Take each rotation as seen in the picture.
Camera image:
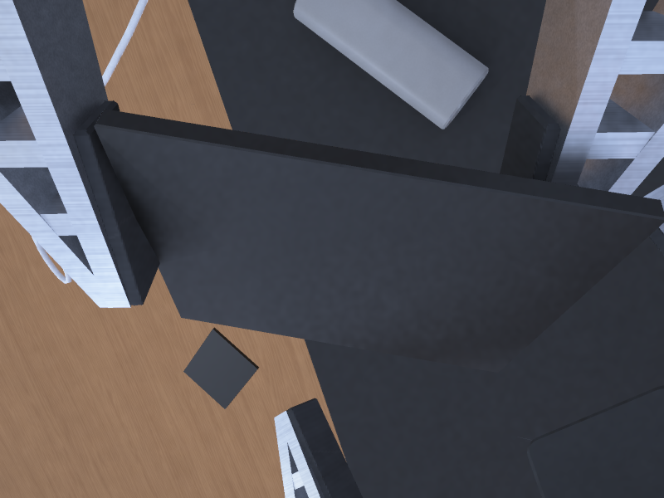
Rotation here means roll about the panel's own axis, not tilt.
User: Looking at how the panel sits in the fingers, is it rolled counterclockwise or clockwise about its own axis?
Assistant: Clockwise
